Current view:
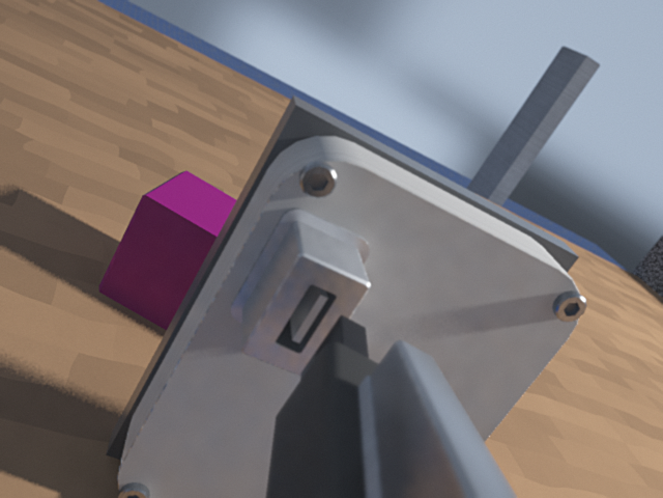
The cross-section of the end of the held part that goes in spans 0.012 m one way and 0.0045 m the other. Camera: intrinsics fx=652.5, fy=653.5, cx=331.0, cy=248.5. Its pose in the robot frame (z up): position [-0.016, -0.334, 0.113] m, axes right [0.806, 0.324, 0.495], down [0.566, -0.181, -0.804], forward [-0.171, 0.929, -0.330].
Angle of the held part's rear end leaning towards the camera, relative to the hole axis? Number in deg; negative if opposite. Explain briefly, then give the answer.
If it were straight, the held part would be seen about 35° from end-on
It's seen about 30° from end-on
Its rear end leans 35 - 30 = 5° closer to the camera, so its tip points farther from the camera
Answer: 5
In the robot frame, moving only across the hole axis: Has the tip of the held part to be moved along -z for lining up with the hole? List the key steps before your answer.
Move right ≈ -3.4 mm, along [0.69, 0.39, 0.61]
Move farther from the camera ≈ -0.9 mm, along [0.53, 0.30, -0.79]
z: -3.4 × 0.61 + -0.9 × -0.79 = -1.4 mm
Answer: Yes
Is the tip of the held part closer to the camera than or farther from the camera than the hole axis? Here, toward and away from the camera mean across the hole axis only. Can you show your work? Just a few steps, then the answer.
Tip at [332, 350], hole at [305, 320]
Gap along the axis ≈ 8.5 mm
Pushed straight in, it lands at [326, 320]
Its miss has a component of 4.5 px farther from the camera
Scale that way ≈ 5.2 px/mm
Offset = 4.5 / 5.2 = 0.9 mm
Answer: Farther
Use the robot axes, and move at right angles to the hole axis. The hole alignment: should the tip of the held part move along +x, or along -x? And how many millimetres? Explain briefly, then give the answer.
Move right ≈ -3.4 mm, along [0.69, 0.39, 0.61]
Move farther from the camera ≈ -0.9 mm, along [0.53, 0.30, -0.79]
x: -3.4 × 0.69 + -0.9 × 0.53 = -2.8 mm
Answer: -x, 2.8 mm
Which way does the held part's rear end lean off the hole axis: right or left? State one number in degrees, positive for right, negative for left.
-6
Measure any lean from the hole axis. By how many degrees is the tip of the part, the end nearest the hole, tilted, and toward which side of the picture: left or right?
6° to the right
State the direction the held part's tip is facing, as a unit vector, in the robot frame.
[-0.37, 0.93, -0.01]
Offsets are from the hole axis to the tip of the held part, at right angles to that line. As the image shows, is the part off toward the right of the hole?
Yes
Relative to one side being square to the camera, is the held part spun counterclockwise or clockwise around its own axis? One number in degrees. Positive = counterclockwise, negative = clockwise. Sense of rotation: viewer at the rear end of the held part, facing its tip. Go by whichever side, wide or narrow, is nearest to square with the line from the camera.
-32
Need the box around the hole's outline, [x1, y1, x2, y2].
[273, 283, 337, 354]
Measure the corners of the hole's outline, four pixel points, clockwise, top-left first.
[310, 283], [337, 295], [300, 354], [273, 343]
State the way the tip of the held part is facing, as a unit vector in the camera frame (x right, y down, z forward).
[0.00, -0.37, 0.93]
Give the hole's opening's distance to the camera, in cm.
10.7 cm
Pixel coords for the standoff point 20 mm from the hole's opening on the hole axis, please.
[317, 399]
